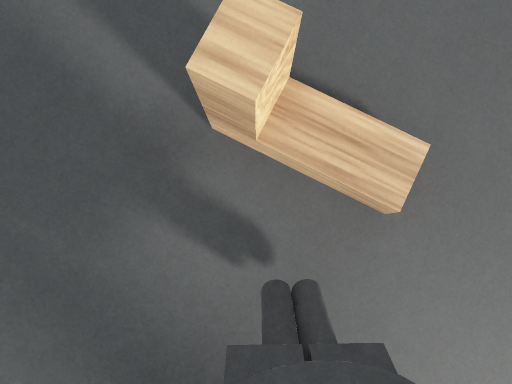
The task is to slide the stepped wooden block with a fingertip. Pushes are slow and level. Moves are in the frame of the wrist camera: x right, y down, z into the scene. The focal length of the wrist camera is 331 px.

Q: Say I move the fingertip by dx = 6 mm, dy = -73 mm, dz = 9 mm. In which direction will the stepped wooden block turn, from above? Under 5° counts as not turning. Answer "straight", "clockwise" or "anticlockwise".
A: anticlockwise

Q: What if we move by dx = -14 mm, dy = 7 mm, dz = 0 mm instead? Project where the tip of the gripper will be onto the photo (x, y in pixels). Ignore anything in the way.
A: [259, 306]

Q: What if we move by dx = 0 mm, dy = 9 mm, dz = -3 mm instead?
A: [291, 312]

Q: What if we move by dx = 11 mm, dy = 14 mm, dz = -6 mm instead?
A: [318, 326]
